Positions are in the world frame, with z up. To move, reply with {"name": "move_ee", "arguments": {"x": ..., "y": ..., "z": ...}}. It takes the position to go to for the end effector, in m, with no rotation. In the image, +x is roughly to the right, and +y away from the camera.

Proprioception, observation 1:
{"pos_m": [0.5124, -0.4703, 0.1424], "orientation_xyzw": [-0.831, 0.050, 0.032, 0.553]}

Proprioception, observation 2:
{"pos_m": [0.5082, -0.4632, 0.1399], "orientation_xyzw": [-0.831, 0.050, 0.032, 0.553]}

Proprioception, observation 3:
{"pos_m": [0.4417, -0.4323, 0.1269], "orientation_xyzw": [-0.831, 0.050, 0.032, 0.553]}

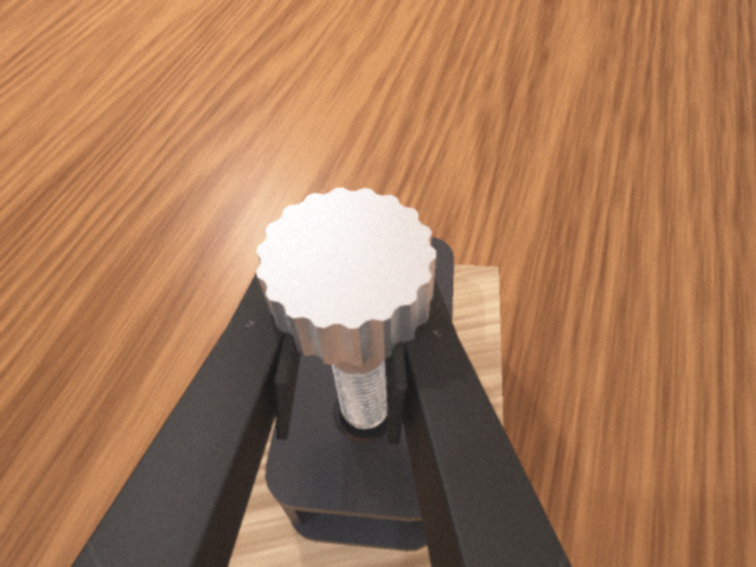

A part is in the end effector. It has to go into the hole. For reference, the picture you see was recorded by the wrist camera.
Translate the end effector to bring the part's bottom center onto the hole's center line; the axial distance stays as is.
{"name": "move_ee", "arguments": {"x": 0.4413, "y": -0.4323, "z": 0.1269}}

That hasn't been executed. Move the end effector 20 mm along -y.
{"name": "move_ee", "arguments": {"x": 0.4417, "y": -0.4523, "z": 0.1269}}

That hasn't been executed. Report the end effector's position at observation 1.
[0.5124, -0.4703, 0.1424]
